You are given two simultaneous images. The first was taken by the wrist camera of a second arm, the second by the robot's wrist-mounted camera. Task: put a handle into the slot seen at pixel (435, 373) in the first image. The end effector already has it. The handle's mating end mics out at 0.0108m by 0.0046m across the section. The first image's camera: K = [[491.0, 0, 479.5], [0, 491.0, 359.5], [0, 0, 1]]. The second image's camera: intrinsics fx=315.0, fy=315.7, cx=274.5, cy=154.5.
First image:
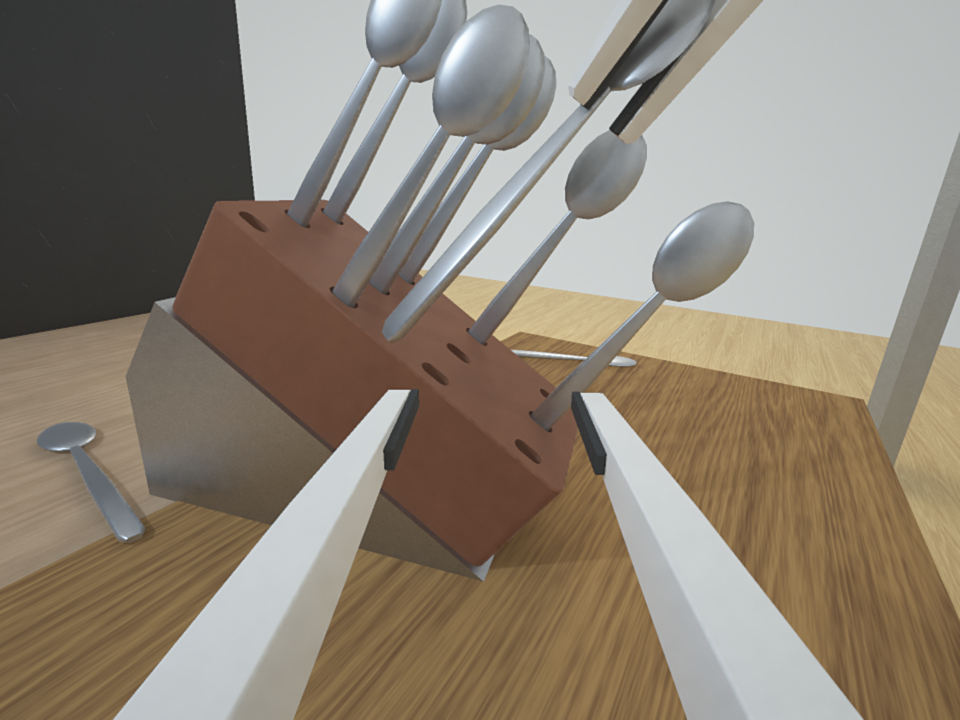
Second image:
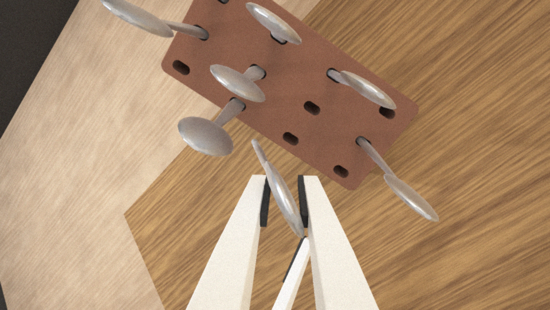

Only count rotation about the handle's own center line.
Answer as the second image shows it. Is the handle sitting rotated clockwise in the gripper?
no
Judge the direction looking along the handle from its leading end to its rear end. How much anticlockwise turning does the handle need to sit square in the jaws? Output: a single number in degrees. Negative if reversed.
+24
